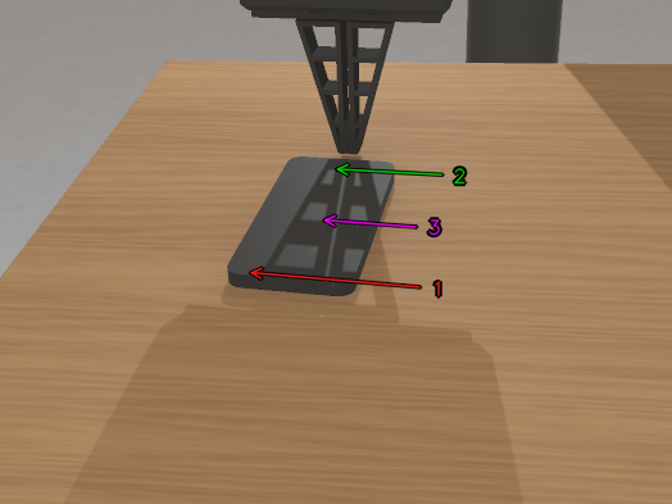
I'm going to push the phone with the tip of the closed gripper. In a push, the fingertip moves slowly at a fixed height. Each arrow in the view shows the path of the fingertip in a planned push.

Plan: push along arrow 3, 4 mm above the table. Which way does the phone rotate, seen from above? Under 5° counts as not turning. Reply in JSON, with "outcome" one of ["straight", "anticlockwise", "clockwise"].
{"outcome": "straight"}

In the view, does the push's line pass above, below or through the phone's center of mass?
Through it

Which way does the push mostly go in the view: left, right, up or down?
left

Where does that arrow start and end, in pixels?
From (416, 226) to (324, 220)
